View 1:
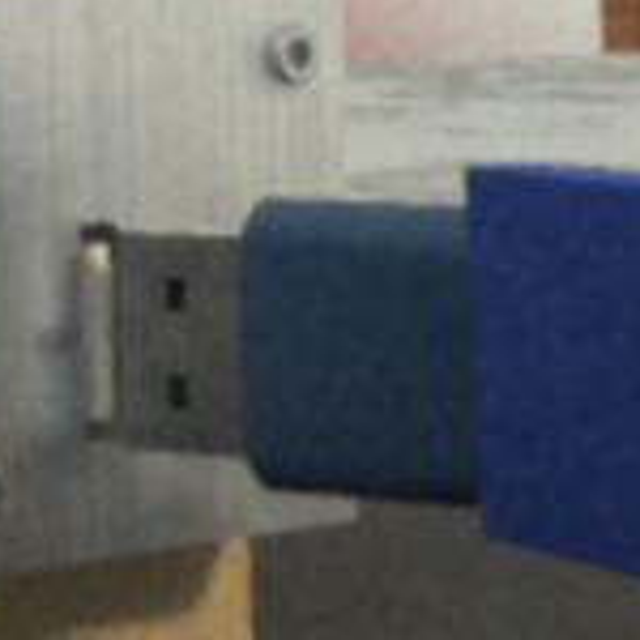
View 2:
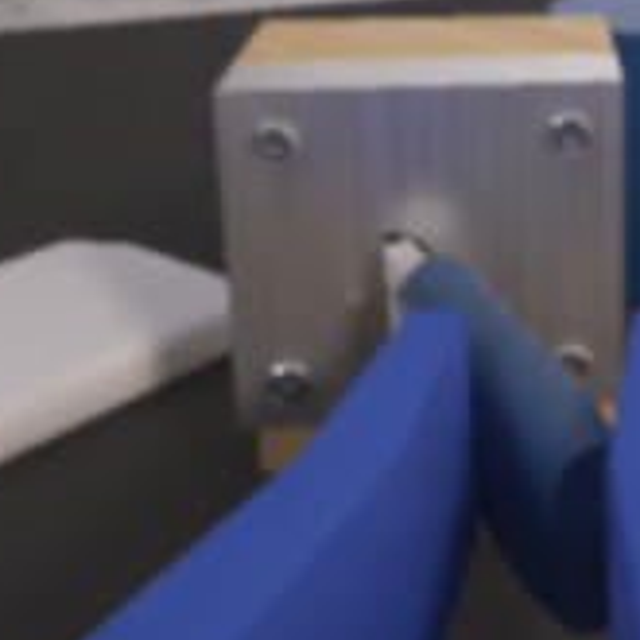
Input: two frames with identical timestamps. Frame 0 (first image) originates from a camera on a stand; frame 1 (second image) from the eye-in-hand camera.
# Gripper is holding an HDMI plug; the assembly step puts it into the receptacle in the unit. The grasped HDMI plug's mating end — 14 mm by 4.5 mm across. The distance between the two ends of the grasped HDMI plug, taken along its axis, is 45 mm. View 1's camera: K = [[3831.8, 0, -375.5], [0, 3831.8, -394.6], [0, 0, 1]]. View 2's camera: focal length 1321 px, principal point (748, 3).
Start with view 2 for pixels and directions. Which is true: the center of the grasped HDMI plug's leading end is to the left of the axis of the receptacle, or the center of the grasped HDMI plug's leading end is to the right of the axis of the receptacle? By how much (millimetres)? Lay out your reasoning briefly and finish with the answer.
Leading end at (409, 303), receptacle at (409, 295)
Gap along the axis ≈ 1.9 mm
Pushed straight in, it lands at (410, 295)
Its miss has a component of 1.4 px right
Scale that way ≈ 9.73 px/mm
Offset = 1.4 / 9.73 = 0.1 mm
=> Right, 0.1 mm
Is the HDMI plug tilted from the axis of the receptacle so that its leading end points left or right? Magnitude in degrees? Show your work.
Leading end at (409, 303)
30 mm back along its center line: (519, 443)
If it were straight, that would be at (383, 464)
The difference has a component of 132.3 px right
At about 12.13 px/mm, that's 132.3 / 12.13 = 10.9 mm
Its rear end leans asin(10.9 / 30) = 21° that way, so its leading end points left
=> Left, 21°
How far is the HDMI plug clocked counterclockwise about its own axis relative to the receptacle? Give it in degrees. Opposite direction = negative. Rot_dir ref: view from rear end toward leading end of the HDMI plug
+1
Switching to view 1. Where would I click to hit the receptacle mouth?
(110, 333)
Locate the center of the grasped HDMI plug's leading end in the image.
(131, 335)
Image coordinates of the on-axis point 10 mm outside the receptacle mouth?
(219, 345)
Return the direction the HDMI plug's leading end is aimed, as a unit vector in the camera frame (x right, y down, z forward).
[-0.84, 0.05, 0.54]
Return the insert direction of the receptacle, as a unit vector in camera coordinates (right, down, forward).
[-0.59, 0.07, 0.81]
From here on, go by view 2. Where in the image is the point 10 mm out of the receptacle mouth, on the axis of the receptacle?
(401, 340)
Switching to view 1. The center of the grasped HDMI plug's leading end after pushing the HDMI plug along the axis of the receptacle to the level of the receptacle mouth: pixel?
(112, 332)
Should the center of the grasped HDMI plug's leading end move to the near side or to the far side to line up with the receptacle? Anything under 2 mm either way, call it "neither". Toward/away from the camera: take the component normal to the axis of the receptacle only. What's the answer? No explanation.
neither
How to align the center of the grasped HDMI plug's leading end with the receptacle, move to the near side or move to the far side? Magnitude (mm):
Near side, 0.1 mm
